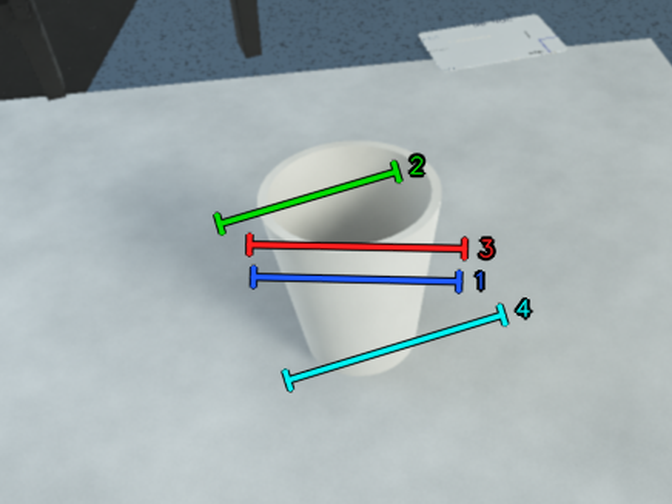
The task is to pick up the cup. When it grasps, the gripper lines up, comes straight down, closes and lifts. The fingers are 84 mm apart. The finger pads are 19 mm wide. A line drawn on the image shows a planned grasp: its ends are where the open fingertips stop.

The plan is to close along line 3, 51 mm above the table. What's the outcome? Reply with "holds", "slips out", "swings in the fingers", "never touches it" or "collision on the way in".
holds
